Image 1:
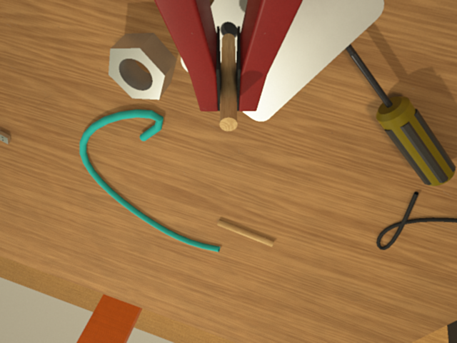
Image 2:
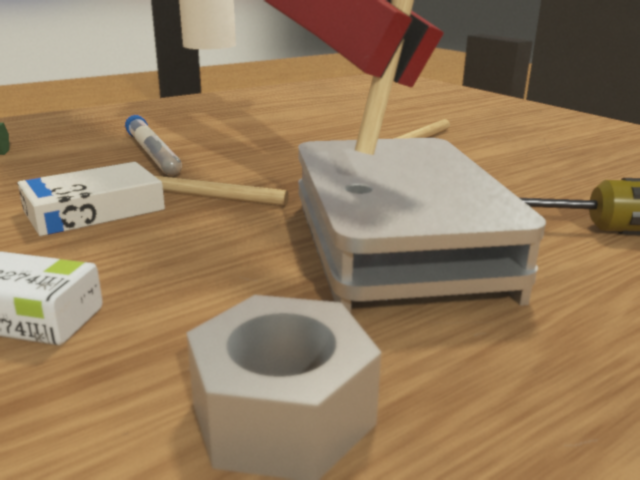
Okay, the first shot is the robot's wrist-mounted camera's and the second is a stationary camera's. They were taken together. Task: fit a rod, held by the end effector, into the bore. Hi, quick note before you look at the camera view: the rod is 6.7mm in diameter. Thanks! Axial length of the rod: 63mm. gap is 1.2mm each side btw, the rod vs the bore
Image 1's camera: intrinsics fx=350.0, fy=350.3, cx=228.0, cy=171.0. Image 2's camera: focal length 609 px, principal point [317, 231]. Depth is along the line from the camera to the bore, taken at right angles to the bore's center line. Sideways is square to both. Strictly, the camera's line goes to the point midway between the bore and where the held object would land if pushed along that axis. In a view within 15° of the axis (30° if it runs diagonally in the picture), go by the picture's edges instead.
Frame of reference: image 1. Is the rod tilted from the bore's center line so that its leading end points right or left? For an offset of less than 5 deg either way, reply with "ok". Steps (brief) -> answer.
Leading end at [228, 40]
50 mm back along its center line: [228, 103]
If it were straight, that would be at [191, 100]
The difference has a component of 32.3 px right
At about 2.5 px/mm, that's 32.3 / 2.5 = 12.9 mm
Its tail end leans asin(12.9 / 50) = 15° that way, so its leading end points left
So: left

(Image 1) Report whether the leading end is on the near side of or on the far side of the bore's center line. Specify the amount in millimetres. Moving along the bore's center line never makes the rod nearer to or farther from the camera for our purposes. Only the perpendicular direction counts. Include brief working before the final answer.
Image 1: leading end at [228, 40], bore at [229, 30]
Image 2: leading end at [364, 152], bore at [358, 188]
Let g be the gap along the axis, d the offset away from image 1's camera, and s the offset to the right in image 1
s ≈ 2.2 mm
In image 1 it looks 3.7 mm out along the axis: 0.53 g + 0.85 d - 0.01 s = 3.7
In image 2 it looks 12.1 mm out along the axis: 0.94 g - 0.33 d + 0.09 s = 12.1
Solving: g = 11.6 mm, d = -2.9 mm
So: 2.9 mm to the near side

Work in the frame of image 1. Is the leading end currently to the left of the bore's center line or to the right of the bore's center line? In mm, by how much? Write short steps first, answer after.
Leading end at [228, 40], bore at [229, 30]
Gap along the axis ≈ 11.6 mm
Pushed straight in, it lands at [235, 29]
Its miss has a component of 4.3 px right
Scale that way ≈ 1.98 px/mm
Offset = 4.3 / 1.98 = 2.2 mm
So: 2.2 mm right

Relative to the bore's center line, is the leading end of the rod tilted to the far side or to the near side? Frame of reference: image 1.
far side

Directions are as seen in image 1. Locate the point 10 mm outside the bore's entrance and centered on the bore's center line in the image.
[223, 40]

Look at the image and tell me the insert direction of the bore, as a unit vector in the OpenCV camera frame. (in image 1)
[0.30, -0.72, 0.62]

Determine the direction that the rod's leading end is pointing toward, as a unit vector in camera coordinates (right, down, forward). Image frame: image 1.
[0.00, -0.75, 0.66]

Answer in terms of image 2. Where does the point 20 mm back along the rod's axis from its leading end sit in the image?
[379, 92]

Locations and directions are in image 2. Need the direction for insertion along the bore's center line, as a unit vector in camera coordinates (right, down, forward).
[-0.01, 0.91, 0.41]

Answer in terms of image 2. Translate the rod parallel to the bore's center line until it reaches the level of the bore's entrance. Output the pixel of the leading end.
[362, 185]
